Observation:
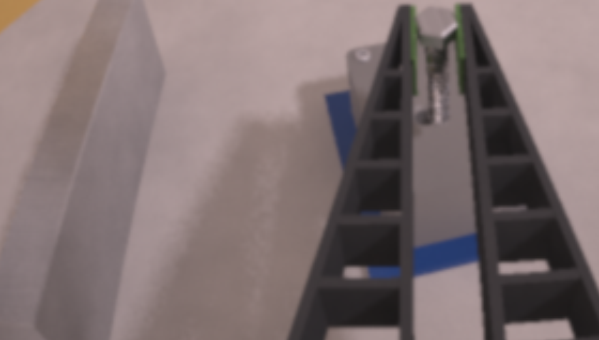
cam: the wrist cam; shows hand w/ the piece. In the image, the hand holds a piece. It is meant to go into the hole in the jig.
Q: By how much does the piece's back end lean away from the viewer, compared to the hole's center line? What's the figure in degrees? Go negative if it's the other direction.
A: -9

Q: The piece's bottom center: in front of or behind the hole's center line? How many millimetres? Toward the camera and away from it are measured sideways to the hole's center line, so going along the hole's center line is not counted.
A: in front, 11 mm

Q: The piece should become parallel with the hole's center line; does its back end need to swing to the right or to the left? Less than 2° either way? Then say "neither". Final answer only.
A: neither

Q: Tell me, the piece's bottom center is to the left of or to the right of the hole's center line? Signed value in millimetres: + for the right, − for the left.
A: +4
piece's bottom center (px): [439, 117]
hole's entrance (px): [425, 114]
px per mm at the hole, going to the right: 3.3
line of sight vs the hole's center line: 44°
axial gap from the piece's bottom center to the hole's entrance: 10 mm
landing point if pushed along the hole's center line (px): [439, 142]
